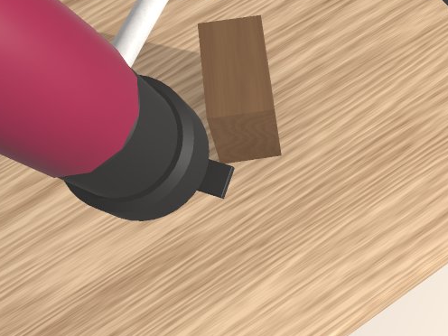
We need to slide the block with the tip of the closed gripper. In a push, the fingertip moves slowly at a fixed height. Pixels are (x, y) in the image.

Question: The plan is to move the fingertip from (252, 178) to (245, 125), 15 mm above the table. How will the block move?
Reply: It slides along with almost no turn.
